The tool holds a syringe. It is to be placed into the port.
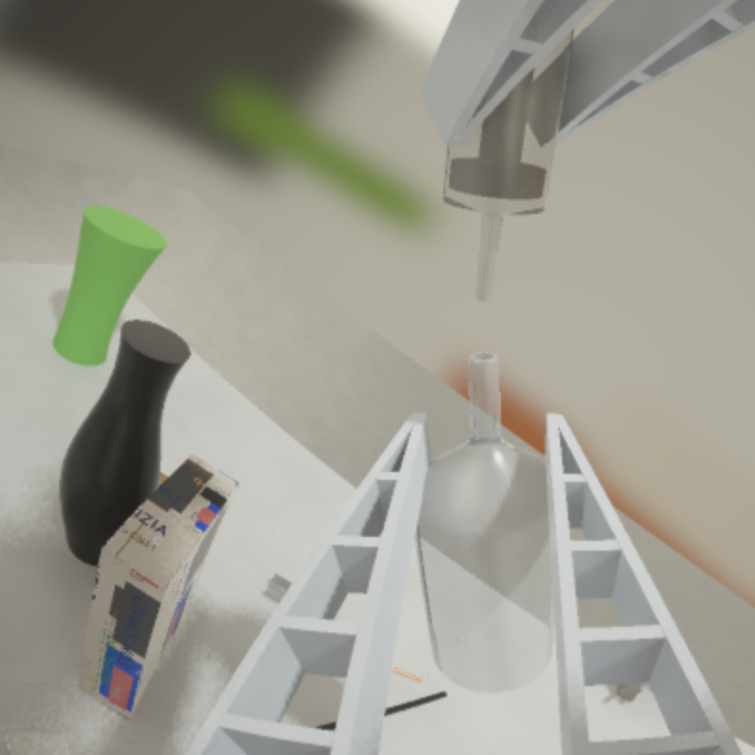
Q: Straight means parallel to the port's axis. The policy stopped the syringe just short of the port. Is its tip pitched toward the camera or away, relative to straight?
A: Its tip is pitched away from the camera.
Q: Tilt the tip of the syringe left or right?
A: Right
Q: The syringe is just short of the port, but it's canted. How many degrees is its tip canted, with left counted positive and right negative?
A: +6°
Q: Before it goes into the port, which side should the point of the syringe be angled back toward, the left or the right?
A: It should be angled back toward the right.
